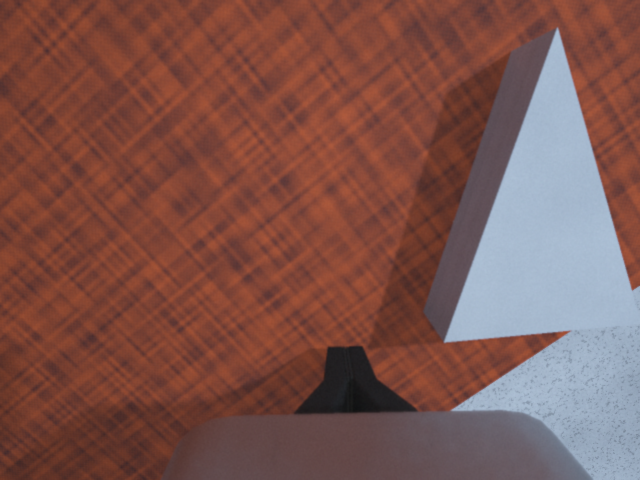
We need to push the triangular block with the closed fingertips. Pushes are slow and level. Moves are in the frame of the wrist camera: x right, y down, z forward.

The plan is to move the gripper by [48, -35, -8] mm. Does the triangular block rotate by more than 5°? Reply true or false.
true

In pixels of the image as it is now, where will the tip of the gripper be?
[482, 279]

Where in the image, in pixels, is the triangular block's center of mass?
[525, 235]

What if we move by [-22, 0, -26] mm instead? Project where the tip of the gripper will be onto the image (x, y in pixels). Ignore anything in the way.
[279, 399]

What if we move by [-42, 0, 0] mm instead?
[233, 370]

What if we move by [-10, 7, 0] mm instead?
[317, 389]
